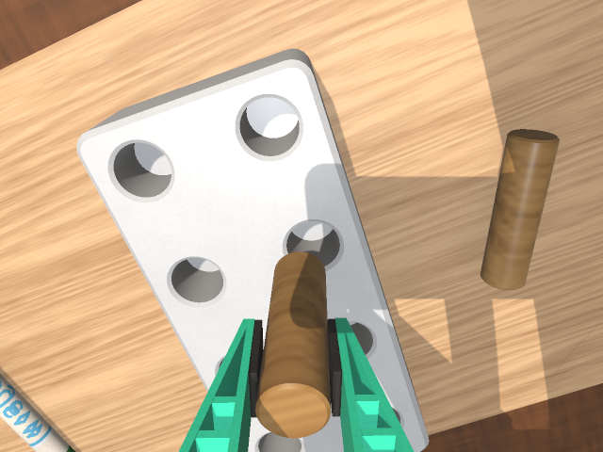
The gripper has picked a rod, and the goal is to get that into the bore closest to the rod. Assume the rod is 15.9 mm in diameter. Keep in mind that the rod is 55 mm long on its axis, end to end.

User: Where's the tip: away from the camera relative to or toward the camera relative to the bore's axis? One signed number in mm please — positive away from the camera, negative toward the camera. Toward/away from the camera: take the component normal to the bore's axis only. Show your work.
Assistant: Tip at (300, 272), bore at (313, 247)
Gap along the axis ≈ 2.0 mm
Pushed straight in, it lands at (300, 269)
Its miss has a component of 21.7 px away from the camera
Scale that way ≈ 2.85 px/mm
Offset = 21.7 / 2.85 = 7.6 mm
Answer: +7.6
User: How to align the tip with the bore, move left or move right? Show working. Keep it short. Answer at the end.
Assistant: Tip at (300, 272), bore at (313, 247)
Gap along the axis ≈ 2.0 mm
Pushed straight in, it lands at (300, 269)
Its miss has a component of 14.1 px left
Scale that way ≈ 3.24 px/mm
Offset = 14.1 / 3.24 = 4.4 mm
Answer: Right
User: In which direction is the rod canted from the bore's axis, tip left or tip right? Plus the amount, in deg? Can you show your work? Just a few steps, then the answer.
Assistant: Tip at (300, 272)
50 mm back along its center line: (293, 395)
If it were straight, that would be at (300, 389)
The difference has a component of 7.3 px left
At about 4.6 px/mm, that's 7.3 / 4.6 = 1.6 mm
Its tail end leans asin(1.6 / 50) = 2° that way, so its tip points right
Answer: 2° right
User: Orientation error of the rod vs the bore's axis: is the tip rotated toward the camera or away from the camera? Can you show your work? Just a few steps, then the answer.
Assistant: Tip at (300, 272)
50 mm back along its center line: (293, 395)
If it were straight, that would be at (300, 389)
The difference has a component of 5.9 px away from the camera
At about 3.52 px/mm, that's 5.9 / 3.52 = 1.7 mm
Its tail end leans asin(1.7 / 50) = 2° that way, so its tip points toward the camera
Answer: Toward
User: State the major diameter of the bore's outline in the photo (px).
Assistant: 54
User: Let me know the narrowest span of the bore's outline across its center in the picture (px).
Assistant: 47
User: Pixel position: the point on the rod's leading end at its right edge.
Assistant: (323, 272)
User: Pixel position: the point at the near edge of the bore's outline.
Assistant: (312, 222)
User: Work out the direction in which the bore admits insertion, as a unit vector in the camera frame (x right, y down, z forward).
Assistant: [-0.01, -0.42, 0.91]
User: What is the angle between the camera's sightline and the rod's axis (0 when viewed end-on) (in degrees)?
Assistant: 32
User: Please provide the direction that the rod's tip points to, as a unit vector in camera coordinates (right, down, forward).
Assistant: [0.02, -0.45, 0.89]
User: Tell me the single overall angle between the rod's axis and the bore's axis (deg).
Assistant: 3
